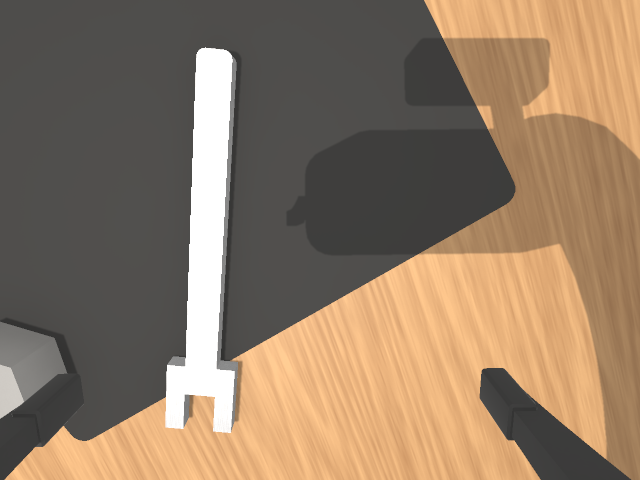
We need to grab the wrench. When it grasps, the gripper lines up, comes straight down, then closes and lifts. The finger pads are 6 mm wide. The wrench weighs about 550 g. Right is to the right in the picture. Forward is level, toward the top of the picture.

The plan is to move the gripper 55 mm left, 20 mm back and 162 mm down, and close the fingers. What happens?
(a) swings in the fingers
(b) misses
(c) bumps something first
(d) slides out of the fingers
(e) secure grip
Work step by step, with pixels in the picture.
Open fingertips: [144, 278] and [297, 276]
Their height above the table: 4 mm
Way in: clear.
The fingers overlap it by 8 mm from their tips.
Width at the pads: 20 mm
Once gripped, the pads press on it about 5° from head-on.
Weight: about 550 g
Center of mass: [207, 272], 4 mm horizontally from the middle of where it's gripped
The pads can hold that.
Answer: e

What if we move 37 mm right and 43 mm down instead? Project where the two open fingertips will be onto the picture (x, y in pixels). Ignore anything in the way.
[255, 321] and [536, 317]

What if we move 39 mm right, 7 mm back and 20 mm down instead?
[250, 371] and [577, 366]

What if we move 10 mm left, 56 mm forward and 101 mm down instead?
[171, 161] and [384, 159]

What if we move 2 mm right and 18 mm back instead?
[98, 452] and [481, 446]

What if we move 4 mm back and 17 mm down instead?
[118, 368] and [455, 364]

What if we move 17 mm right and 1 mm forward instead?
[148, 385] and [545, 380]
